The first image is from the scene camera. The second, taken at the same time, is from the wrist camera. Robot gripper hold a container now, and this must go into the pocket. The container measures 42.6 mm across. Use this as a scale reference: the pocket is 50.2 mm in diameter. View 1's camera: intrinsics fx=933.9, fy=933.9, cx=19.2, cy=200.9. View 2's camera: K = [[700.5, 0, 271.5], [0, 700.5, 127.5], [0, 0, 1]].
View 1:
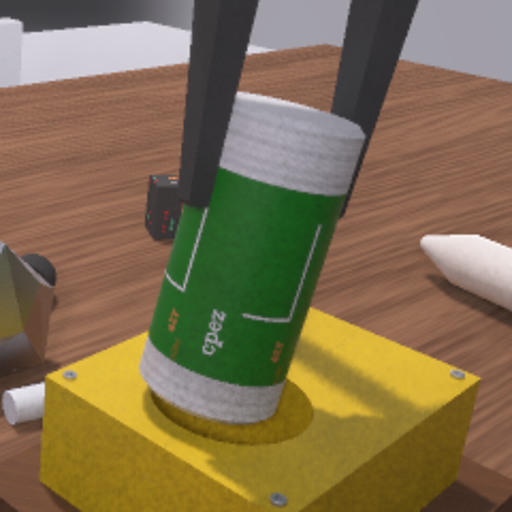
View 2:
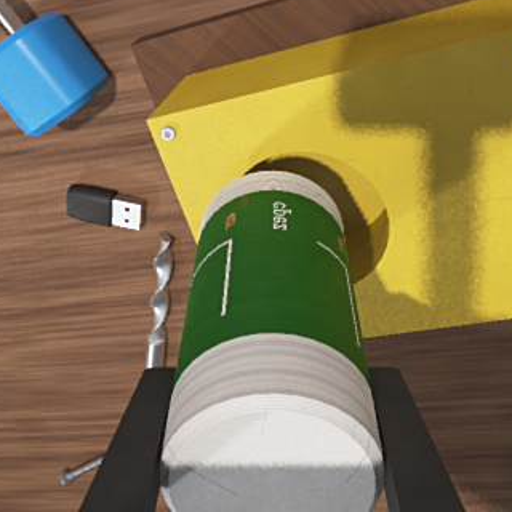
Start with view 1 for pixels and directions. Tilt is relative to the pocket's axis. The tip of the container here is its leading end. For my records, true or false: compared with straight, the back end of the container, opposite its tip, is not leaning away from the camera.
False
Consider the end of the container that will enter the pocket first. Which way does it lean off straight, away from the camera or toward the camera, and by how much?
Toward the camera, 7°
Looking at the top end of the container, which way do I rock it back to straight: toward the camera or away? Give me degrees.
Toward the camera, 7°
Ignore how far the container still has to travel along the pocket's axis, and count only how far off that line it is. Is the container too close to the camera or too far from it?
Too close
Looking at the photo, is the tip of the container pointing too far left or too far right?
It's pointing too far left.
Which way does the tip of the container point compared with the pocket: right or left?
Left
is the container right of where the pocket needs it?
no
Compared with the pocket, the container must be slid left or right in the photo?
Right
